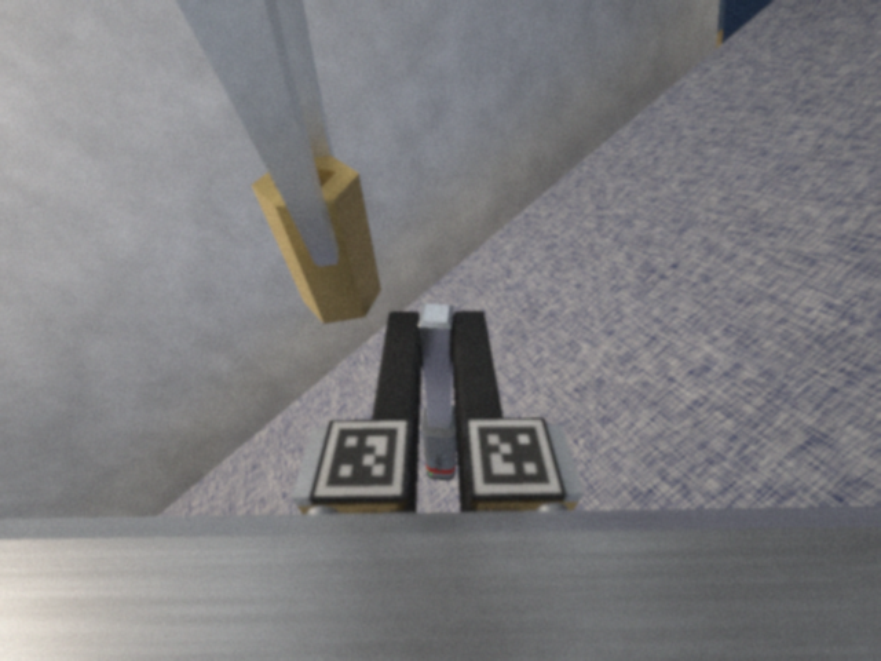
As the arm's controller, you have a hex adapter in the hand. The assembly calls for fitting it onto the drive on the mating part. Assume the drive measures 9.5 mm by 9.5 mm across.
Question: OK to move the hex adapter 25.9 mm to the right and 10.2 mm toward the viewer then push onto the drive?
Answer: Not yet. Tilt the hex adapter's back end 2.1° away from the viewer, pivoting on its leading end. Twist it 11.6° anticlockwise, as seen from its back end. Then make that move, and slide it straight on.
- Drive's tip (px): (436, 312)
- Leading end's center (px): (343, 296)
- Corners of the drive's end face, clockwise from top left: (424, 302), (450, 304), (448, 323), (421, 321)
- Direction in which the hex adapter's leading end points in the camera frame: [0.01, 0.63, 0.78]
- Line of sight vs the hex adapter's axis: 46.7°
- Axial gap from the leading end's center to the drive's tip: 2.8 mm
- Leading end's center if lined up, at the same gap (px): (436, 306)
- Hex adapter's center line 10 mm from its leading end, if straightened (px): (335, 270)
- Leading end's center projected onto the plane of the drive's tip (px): (345, 303)
